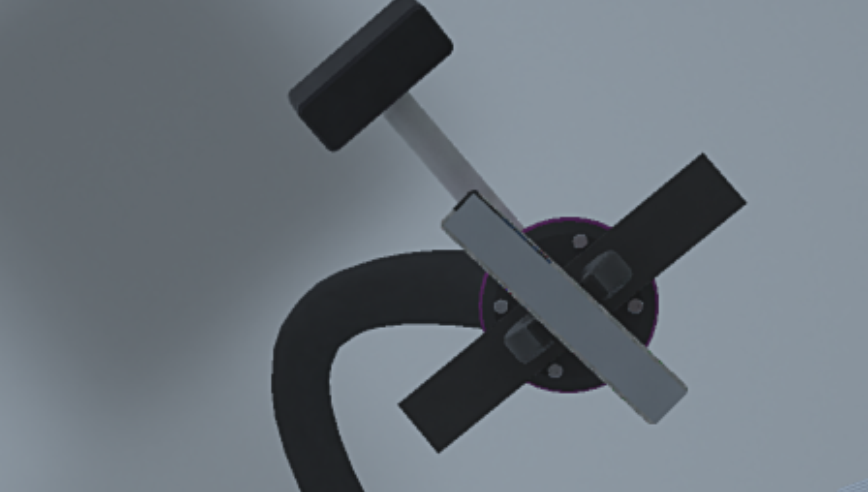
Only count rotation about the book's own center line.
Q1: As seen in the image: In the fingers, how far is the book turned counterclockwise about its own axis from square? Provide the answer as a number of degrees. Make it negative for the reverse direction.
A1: 7
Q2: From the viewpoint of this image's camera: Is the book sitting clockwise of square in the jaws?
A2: No
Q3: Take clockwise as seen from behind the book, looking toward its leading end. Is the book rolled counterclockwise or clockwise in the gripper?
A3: Clockwise
